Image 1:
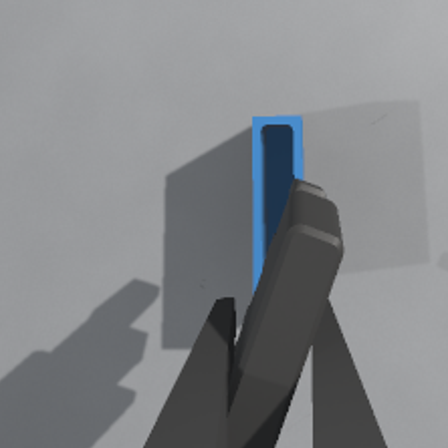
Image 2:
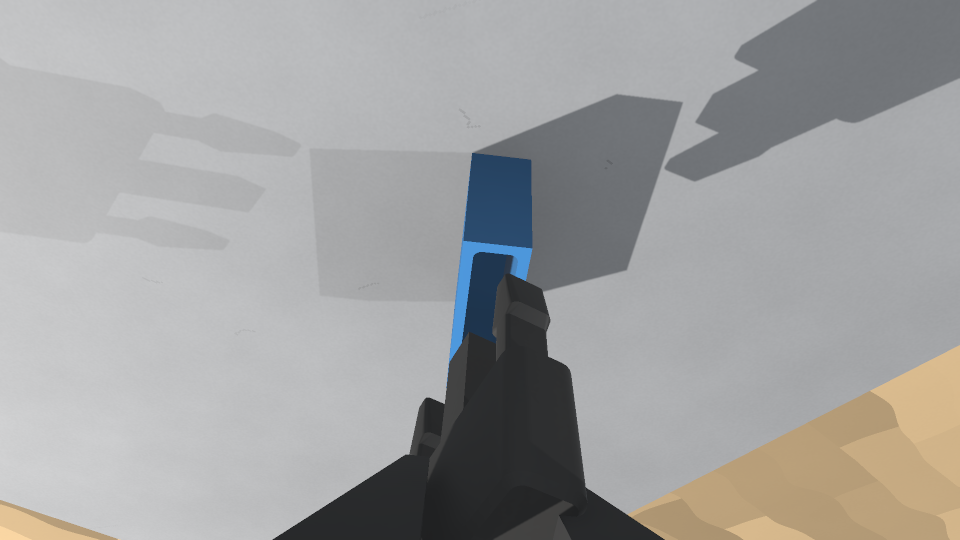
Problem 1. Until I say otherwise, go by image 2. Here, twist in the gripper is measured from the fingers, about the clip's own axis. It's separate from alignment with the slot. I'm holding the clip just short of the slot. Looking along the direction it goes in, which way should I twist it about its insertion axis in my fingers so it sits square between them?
Counterclockwise
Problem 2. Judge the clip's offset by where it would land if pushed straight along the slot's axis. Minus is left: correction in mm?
1.1 mm
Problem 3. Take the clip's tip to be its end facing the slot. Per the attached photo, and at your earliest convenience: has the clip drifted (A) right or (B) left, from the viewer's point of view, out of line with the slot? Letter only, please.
B
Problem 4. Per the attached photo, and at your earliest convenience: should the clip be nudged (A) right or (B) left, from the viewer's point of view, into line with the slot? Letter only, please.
A
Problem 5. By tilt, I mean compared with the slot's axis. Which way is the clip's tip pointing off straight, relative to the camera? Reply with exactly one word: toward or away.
away
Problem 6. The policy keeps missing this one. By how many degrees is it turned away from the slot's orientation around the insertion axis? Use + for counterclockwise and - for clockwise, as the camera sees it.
-22°
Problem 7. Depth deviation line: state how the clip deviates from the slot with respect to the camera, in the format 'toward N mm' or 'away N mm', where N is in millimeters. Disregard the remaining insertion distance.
toward 9.4 mm
